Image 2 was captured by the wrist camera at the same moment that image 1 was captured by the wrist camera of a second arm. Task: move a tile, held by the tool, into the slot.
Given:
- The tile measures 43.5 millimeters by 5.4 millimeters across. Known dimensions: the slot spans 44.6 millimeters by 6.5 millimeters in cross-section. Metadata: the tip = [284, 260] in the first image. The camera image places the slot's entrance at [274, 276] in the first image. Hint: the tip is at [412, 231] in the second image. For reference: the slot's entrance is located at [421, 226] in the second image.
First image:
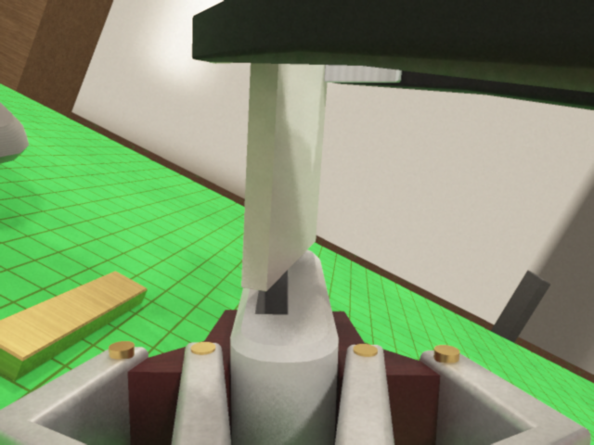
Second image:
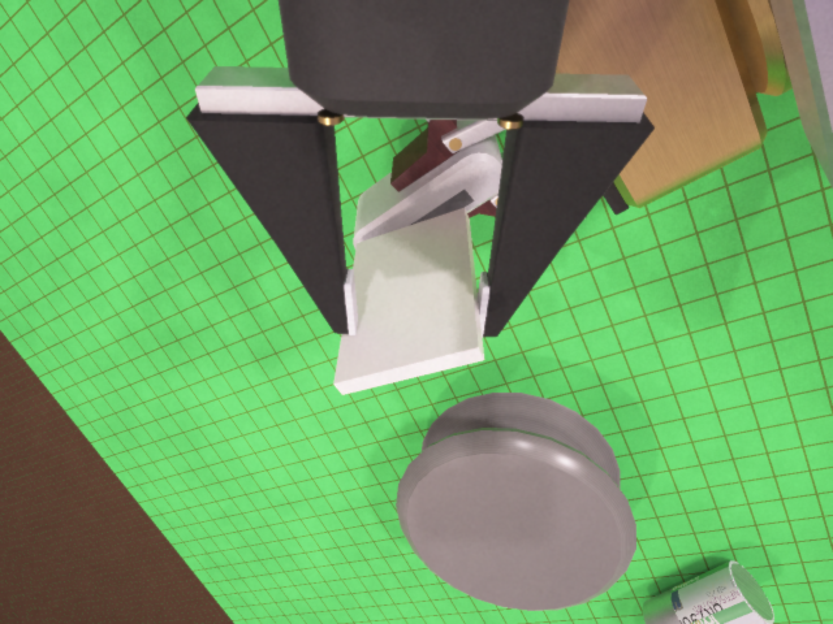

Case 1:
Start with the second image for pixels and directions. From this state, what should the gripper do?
Tilt the tile's tail end 2 deg further from the camera, pivoting on its tip. Turn it 16 deg anticlockwise, as seen from its tail end. Move the tile 3.5 mm to the right. Then push it straight in.

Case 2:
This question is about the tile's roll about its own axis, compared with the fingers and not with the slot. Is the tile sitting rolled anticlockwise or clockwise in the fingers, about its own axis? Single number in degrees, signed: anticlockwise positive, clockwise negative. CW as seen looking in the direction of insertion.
+23

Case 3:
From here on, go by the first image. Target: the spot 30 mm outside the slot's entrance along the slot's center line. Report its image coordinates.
[275, 151]

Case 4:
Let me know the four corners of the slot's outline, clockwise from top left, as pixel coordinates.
[265, 251], [287, 251], [288, 314], [254, 314]

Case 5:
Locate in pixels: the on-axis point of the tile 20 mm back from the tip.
[289, 180]

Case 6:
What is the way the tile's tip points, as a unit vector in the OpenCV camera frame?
[-0.06, 0.98, 0.21]

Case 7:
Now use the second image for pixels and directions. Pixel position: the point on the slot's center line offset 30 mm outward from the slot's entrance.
[422, 279]

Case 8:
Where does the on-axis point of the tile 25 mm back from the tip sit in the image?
[410, 273]

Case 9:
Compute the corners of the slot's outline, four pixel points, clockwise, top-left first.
[371, 250], [464, 188], [474, 201], [382, 259]

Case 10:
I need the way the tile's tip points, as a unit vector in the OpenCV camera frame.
[0.01, -0.69, 0.73]

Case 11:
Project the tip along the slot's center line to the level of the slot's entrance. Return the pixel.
[412, 225]

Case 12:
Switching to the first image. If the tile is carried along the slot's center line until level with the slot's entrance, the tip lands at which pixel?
[284, 273]

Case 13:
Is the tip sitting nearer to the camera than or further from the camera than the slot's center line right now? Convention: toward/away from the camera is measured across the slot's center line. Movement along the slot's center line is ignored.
further

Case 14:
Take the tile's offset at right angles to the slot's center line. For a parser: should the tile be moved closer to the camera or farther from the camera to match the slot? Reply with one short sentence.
It should be moved closer to the camera.
